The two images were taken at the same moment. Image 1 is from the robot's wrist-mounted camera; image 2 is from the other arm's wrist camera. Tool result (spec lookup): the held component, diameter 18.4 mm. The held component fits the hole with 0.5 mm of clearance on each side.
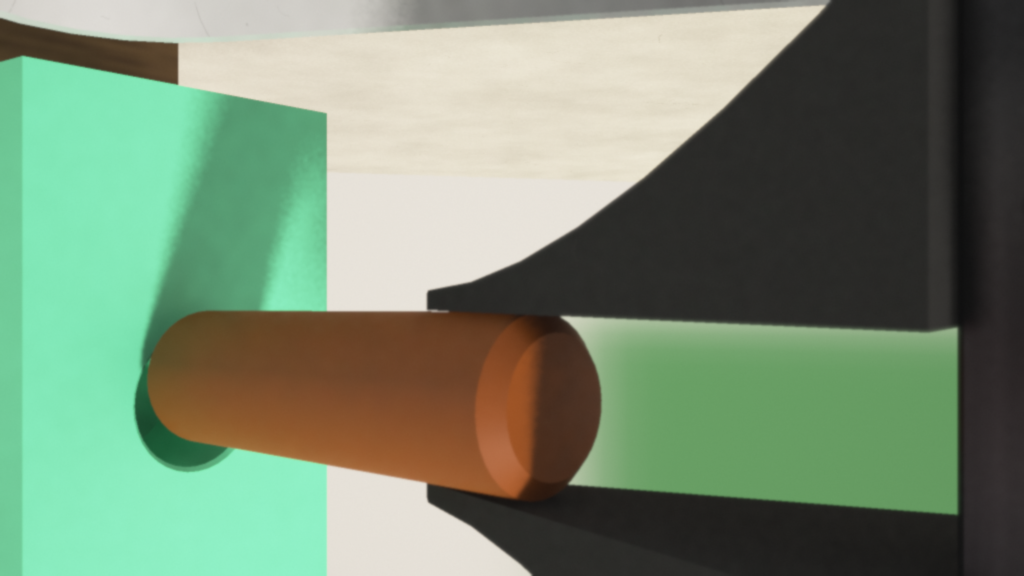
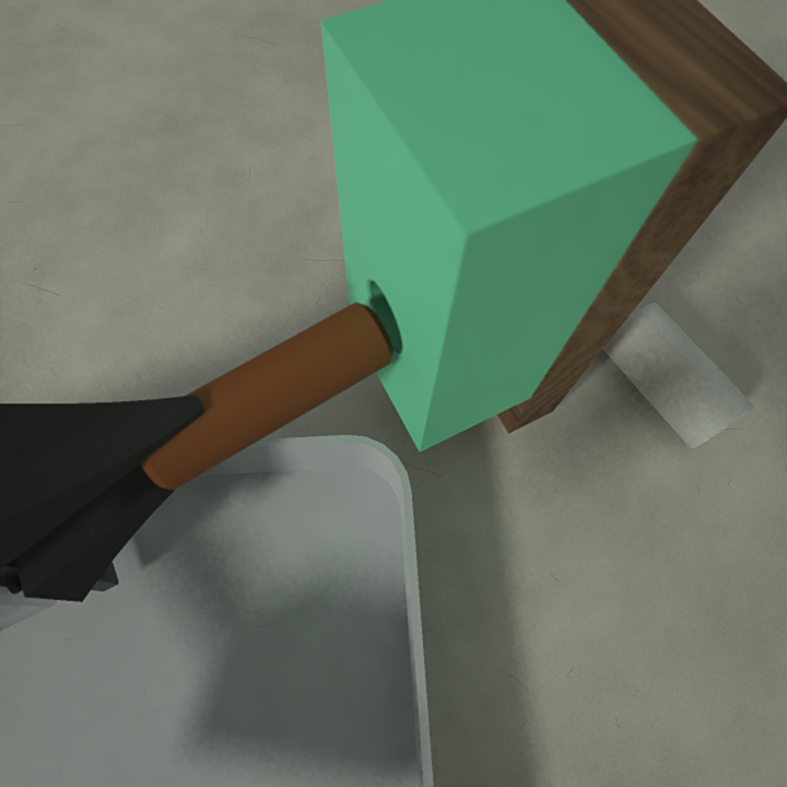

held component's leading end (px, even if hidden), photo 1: [202, 375]
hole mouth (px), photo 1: [198, 399]
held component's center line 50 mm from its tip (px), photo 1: [448, 397]
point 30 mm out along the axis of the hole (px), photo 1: [345, 417]
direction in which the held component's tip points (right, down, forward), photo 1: [-0.74, 0.02, 0.67]
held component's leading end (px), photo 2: [378, 330]
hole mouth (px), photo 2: [384, 317]
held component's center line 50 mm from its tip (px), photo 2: [204, 428]
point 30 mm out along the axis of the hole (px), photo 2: [275, 364]
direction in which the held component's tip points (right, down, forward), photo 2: [0.84, -0.50, 0.21]
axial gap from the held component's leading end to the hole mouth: 2.1 mm
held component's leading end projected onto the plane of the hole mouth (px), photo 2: [385, 326]
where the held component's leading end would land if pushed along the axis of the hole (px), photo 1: [192, 374]
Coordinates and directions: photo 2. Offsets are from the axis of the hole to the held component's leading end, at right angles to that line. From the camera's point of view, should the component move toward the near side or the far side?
Toward the near side.
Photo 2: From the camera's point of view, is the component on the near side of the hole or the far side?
The far side.
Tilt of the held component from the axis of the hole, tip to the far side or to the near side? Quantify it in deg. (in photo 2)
far side, 2°
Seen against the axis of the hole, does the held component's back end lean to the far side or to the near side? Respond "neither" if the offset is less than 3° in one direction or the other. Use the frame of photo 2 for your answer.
neither
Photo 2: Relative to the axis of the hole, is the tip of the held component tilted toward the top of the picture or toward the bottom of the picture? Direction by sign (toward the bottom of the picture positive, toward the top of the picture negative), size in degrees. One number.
-6
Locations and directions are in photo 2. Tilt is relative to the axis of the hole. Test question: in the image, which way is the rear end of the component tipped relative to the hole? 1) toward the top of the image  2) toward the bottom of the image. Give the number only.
2
